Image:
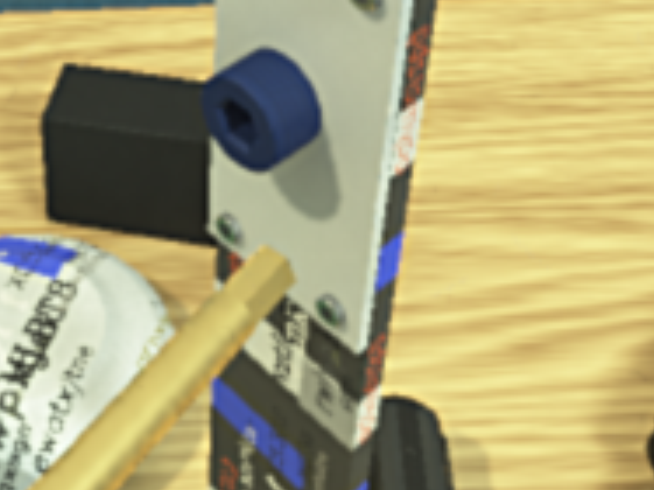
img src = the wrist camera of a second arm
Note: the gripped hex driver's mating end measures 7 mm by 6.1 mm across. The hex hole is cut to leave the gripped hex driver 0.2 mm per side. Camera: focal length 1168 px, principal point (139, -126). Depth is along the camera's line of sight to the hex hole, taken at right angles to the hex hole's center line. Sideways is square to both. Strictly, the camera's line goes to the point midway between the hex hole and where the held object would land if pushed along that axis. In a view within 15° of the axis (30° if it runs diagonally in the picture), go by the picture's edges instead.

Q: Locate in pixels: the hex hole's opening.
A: (236, 124)
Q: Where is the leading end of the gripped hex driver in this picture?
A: (276, 265)
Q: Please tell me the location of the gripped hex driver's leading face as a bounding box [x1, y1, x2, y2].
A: [258, 246, 294, 283]
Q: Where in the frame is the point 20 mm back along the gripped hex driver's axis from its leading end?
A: (184, 366)
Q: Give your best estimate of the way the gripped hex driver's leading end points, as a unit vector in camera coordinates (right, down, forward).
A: [0.64, -0.40, 0.65]
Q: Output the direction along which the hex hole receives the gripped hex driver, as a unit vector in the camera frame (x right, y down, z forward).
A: [0.76, -0.33, 0.56]
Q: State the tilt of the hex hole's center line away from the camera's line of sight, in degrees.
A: 57
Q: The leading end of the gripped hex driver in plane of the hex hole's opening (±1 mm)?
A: No
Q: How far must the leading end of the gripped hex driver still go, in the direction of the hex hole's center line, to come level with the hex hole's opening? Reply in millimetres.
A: 8.5 mm
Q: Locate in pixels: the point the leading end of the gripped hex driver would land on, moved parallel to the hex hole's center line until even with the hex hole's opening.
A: (318, 233)
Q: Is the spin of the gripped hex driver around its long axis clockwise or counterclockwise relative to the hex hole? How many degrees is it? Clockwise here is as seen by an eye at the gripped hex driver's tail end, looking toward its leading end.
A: Can't tell exactly from this view: probably between 19° clockwise and 11° counterclockwise. I'd look again from closer, or from another side.
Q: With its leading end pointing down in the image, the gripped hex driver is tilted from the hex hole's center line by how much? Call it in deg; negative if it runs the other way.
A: -8
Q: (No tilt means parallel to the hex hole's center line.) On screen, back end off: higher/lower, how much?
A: Lower, 8°
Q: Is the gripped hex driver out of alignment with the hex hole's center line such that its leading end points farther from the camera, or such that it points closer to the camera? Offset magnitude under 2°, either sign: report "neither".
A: Farther
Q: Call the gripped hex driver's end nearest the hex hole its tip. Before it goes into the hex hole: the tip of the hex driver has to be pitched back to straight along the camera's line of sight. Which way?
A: Toward the lens
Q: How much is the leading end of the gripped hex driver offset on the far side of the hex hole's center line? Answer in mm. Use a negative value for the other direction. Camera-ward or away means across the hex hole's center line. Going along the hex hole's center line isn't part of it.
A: -1.9
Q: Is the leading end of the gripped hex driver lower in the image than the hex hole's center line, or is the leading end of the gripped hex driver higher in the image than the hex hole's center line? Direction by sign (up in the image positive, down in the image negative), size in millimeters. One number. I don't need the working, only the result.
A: -18.4
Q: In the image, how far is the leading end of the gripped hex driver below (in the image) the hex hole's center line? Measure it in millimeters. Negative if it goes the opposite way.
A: 18.4
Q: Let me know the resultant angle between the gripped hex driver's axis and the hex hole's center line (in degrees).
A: 9
